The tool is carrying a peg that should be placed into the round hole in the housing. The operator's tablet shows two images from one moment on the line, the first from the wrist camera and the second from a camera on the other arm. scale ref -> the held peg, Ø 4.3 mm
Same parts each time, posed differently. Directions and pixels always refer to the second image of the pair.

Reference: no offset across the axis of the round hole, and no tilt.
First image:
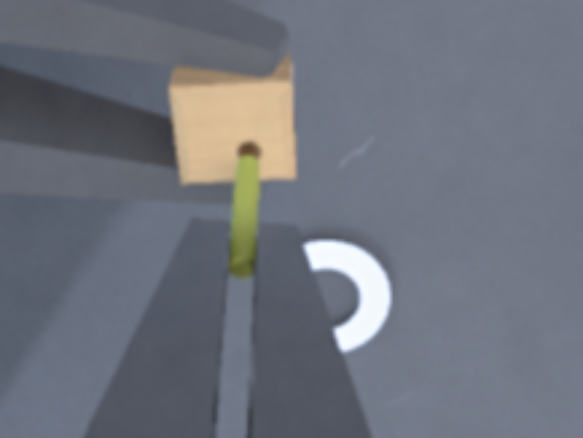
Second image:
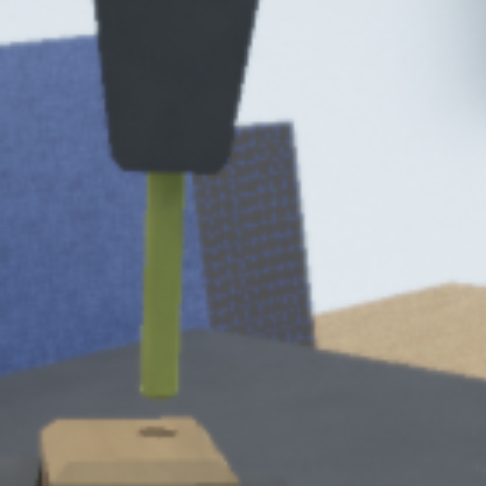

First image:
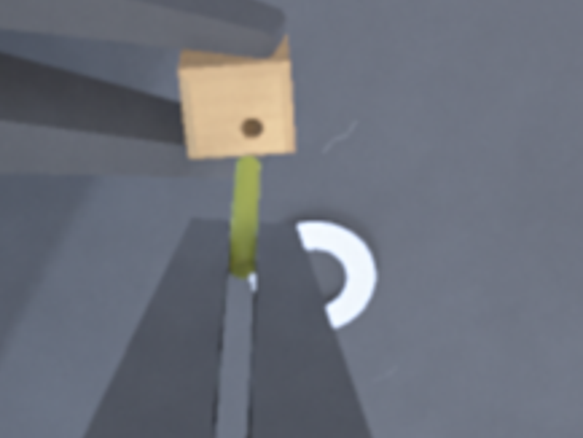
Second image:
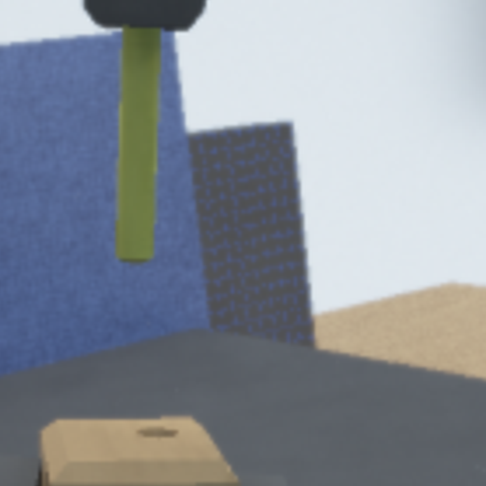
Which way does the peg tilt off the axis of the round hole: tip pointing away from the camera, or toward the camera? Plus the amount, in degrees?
2° away

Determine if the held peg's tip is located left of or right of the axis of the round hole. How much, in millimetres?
3.3 mm left

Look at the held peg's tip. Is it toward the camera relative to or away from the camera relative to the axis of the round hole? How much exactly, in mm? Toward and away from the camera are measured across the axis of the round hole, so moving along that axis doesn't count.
0.9 mm toward

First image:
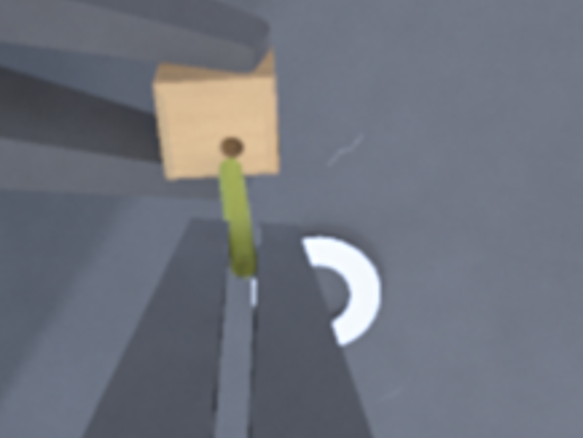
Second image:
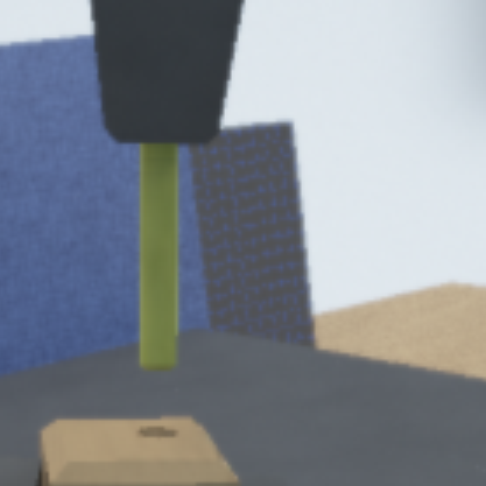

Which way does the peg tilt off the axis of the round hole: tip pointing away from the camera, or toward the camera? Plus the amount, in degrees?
7° toward

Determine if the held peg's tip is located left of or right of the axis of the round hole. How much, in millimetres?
0.1 mm left

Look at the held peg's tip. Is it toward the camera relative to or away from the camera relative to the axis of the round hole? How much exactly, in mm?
0.0 mm

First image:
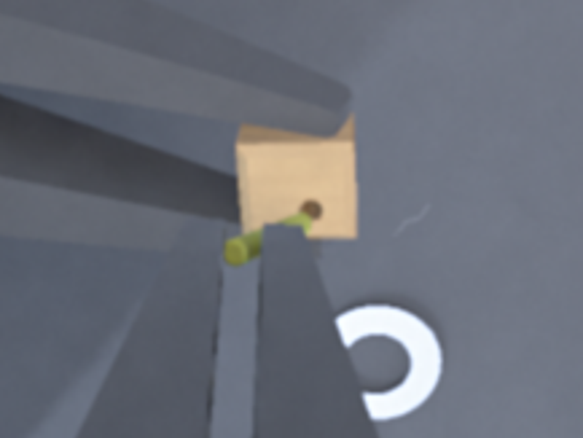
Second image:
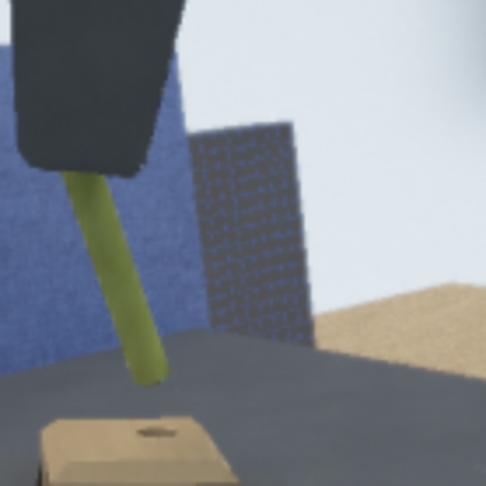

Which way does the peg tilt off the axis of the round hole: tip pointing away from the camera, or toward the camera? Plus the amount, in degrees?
19° away

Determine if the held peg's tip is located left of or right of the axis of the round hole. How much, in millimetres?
0.8 mm left

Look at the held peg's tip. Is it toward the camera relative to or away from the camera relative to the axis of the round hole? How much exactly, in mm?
1.4 mm toward

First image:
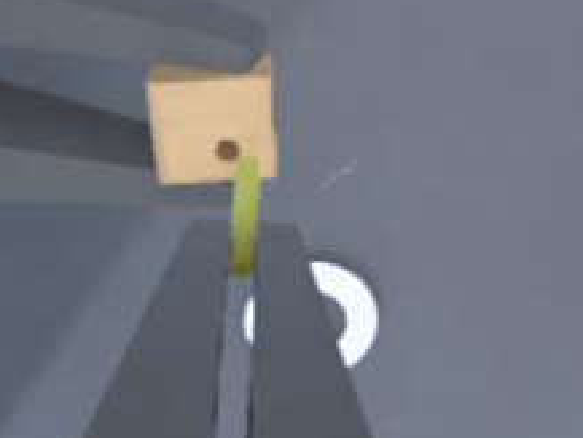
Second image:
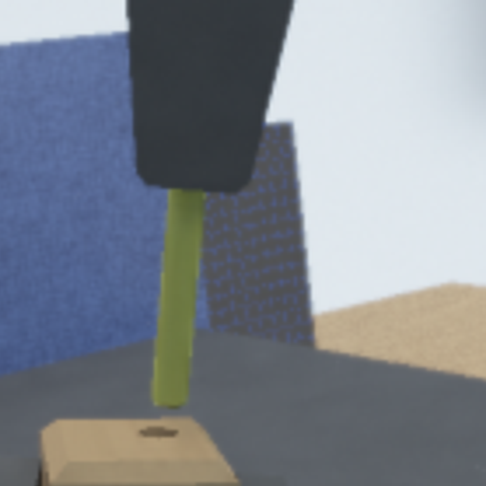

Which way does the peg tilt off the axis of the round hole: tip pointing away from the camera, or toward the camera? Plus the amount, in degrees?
0°

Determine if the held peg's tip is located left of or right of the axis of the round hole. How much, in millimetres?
1.2 mm right

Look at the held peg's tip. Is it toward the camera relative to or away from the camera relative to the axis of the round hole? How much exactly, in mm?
4.0 mm away
